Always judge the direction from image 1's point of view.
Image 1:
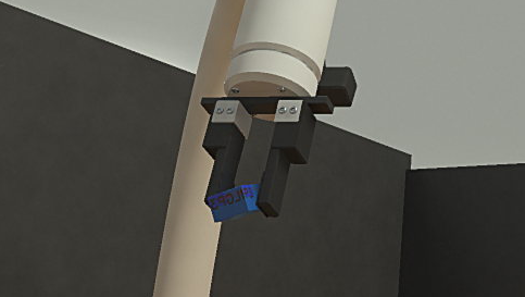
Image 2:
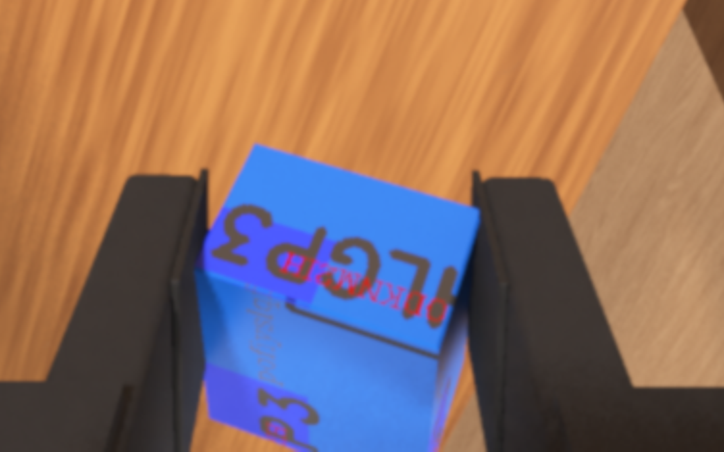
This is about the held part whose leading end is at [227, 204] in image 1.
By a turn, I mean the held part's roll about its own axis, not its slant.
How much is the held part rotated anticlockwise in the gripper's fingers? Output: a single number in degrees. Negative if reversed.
19

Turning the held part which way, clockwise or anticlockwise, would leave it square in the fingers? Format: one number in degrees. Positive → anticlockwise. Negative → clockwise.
-19
